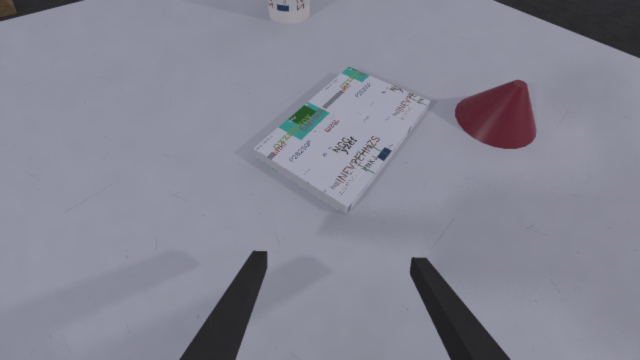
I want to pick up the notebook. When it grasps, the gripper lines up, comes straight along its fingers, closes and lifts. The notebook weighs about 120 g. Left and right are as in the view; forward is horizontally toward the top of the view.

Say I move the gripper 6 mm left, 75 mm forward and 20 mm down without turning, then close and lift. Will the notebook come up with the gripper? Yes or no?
No

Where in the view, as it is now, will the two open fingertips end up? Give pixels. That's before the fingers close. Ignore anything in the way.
(274, 169) and (376, 173)

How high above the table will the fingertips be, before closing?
12 mm
